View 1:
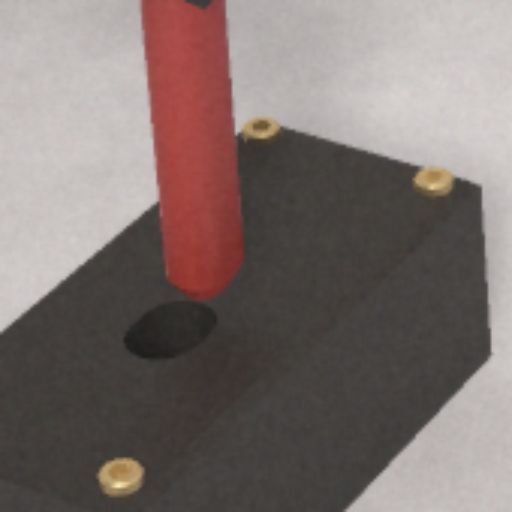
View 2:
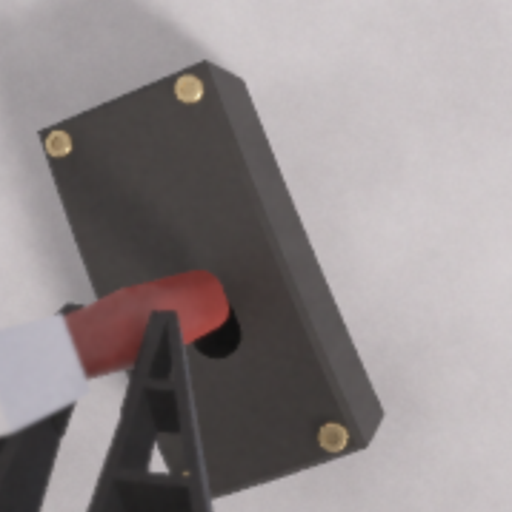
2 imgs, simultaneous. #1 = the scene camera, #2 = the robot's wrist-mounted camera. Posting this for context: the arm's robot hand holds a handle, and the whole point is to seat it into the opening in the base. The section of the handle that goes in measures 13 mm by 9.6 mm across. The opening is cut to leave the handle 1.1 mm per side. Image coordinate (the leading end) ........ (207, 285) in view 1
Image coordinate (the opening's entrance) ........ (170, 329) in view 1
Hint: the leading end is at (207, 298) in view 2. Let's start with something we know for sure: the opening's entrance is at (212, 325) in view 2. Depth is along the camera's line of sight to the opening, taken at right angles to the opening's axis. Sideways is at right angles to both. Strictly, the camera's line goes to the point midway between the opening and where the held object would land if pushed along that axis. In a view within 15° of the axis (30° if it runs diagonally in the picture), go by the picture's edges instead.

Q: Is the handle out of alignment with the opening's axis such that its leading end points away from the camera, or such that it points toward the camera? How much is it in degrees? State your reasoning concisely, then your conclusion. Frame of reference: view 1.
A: Leading end at (207, 285)
30 mm back along its center line: (193, 126)
If it were straight, that would be at (186, 121)
The difference has a component of 5.6 px toward the camera
At about 3.63 px/mm, that's 5.6 / 3.63 = 1.5 mm
Its rear end leans asin(1.5 / 30) = 3° that way, so its leading end points away from the camera
Answer: away, 3°
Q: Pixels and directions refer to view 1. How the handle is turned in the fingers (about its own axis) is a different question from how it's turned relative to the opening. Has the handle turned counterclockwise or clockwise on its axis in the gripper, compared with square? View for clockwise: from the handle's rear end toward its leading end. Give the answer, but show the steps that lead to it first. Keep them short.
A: Across its leading end, its midline runs from (191, 279) to (222, 290)
Square in the fingers, that would run from (197, 275) to (217, 294)
So it's rolled about 21° counterclockwise
Answer: counterclockwise
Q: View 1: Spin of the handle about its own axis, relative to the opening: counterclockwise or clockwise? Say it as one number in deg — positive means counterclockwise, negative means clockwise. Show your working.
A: Across its leading end, its midline runs from (191, 279) to (222, 290)
Matched to the opening, that would run from (191, 279) to (223, 290)
So it's rolled about 1° clockwise
Answer: -1
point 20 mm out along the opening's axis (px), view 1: (156, 223)
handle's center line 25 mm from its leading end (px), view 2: (177, 309)
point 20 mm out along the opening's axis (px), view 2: (184, 337)
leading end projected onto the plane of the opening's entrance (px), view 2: (214, 296)
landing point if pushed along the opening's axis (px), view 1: (210, 313)
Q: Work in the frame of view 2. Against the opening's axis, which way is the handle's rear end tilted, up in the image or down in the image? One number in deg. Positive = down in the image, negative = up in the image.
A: 1
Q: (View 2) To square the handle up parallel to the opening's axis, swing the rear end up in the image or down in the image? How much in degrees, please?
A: up, 1°
